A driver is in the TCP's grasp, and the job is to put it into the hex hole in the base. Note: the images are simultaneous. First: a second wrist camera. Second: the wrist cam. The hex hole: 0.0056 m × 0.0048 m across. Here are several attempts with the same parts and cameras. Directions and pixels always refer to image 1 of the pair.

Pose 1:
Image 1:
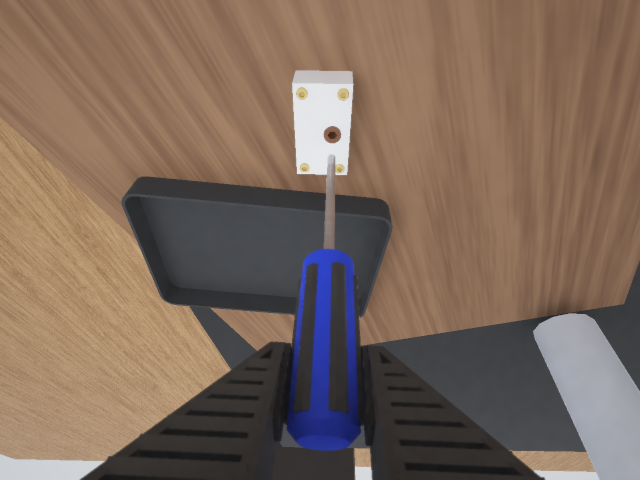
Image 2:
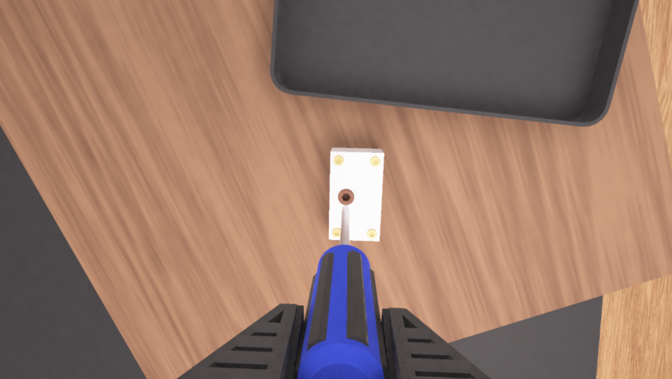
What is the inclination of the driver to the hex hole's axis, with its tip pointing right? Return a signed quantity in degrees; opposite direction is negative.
0
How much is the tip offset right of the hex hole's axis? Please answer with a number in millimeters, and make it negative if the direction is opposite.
0
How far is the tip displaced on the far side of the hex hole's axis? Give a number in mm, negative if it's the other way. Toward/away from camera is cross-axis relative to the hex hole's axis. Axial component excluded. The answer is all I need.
0
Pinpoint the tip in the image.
[331, 157]

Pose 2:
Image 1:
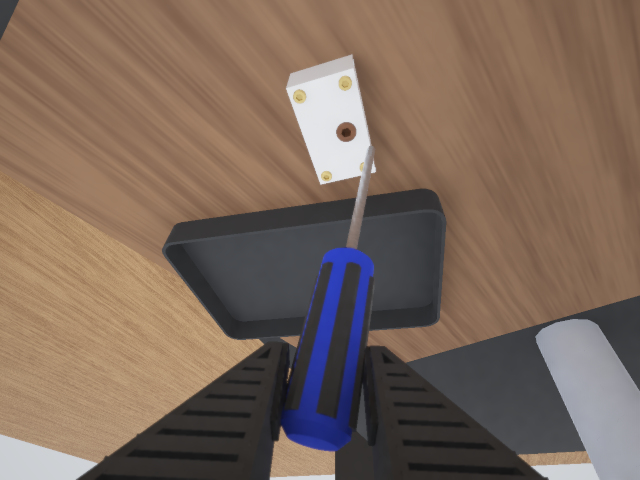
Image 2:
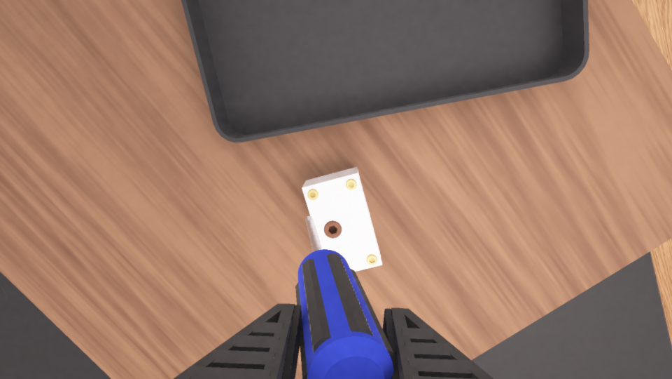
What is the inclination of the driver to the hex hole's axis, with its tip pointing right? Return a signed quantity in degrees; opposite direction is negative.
10
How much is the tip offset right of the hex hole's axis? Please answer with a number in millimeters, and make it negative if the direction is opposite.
13
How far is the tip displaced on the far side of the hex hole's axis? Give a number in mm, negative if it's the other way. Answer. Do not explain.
10
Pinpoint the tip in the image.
[371, 148]
